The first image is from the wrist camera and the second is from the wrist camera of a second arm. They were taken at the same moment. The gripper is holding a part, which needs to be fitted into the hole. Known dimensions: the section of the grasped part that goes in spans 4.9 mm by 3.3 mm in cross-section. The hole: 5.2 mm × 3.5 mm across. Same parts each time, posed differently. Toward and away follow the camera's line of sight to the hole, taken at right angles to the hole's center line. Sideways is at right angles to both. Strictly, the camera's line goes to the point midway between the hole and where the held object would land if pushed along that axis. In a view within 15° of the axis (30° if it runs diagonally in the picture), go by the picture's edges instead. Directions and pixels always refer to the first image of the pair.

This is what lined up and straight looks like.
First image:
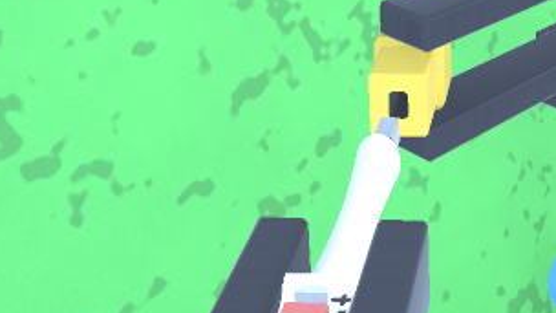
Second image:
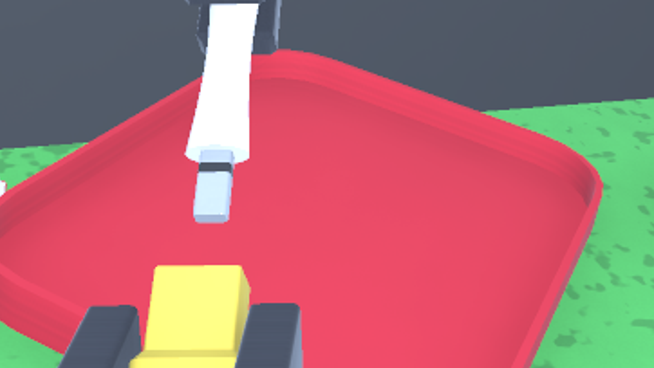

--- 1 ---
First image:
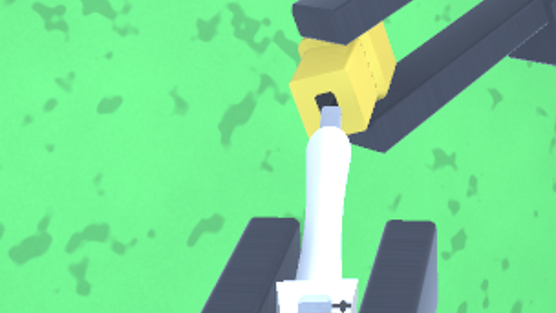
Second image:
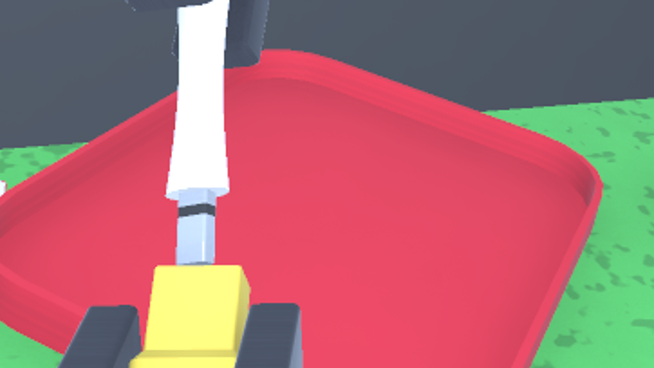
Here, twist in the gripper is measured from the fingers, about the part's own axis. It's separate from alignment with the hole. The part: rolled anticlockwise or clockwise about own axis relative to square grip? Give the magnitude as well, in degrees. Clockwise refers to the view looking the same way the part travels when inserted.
5 degrees clockwise
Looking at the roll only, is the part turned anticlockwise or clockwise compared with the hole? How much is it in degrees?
20 degrees clockwise
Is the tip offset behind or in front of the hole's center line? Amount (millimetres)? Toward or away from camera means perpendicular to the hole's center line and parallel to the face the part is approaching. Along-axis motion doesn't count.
1 mm behind
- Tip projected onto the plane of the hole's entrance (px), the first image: (333, 112)
